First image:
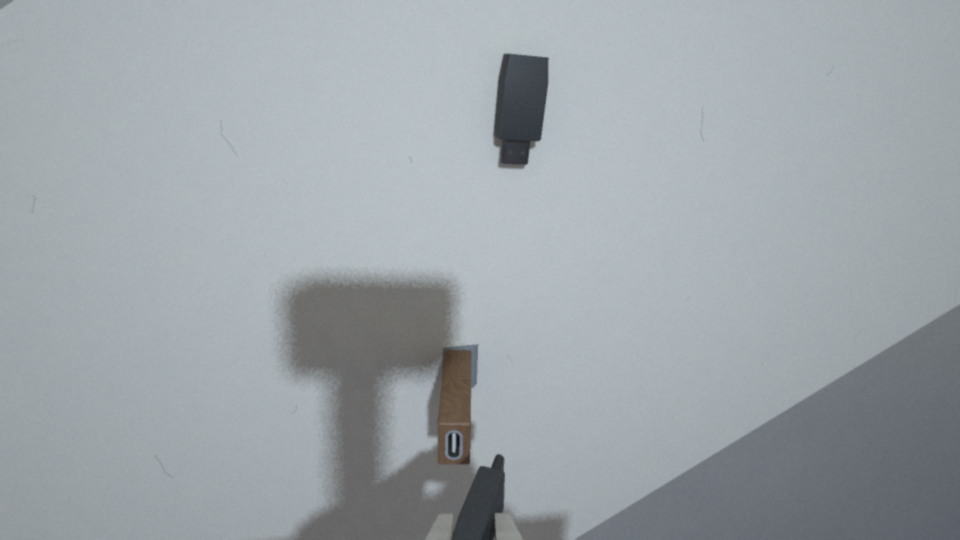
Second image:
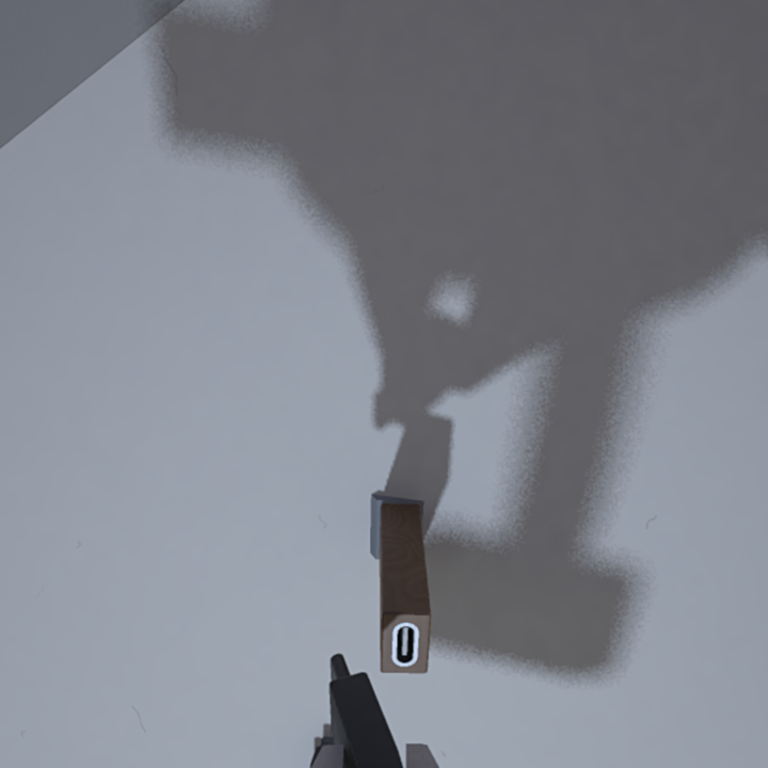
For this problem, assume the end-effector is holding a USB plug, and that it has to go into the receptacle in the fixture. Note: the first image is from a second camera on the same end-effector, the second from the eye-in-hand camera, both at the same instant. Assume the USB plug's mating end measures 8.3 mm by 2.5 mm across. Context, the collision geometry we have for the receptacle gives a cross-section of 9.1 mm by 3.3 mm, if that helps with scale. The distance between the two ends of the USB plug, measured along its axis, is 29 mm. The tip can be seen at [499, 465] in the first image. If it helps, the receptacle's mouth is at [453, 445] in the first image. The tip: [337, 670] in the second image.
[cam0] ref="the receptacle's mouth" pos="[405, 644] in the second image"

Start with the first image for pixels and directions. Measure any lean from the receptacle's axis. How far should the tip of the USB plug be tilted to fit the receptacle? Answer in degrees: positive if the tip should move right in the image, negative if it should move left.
-18°
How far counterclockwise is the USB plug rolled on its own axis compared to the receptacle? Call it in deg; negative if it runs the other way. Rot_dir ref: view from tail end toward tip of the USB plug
2
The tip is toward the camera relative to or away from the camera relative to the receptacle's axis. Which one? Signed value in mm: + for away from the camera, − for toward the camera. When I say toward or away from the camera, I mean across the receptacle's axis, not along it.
0.8
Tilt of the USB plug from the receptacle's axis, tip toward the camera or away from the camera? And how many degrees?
2° away
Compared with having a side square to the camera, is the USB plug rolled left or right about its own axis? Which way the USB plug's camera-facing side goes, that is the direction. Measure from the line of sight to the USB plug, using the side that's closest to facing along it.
Left
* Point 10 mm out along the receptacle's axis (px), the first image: [452, 474]
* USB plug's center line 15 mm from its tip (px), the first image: [482, 511]
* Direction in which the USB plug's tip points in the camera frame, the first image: [0.31, -0.36, 0.88]
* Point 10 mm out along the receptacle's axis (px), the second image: [407, 687]
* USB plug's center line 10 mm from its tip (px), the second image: [353, 715]
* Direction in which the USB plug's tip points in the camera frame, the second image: [-0.33, -0.40, 0.86]
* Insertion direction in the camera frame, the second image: [-0.01, -0.40, 0.92]
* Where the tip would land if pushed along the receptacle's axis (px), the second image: [338, 642]
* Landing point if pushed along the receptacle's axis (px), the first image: [498, 447]
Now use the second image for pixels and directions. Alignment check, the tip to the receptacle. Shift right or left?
Right
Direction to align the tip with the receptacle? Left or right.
Right
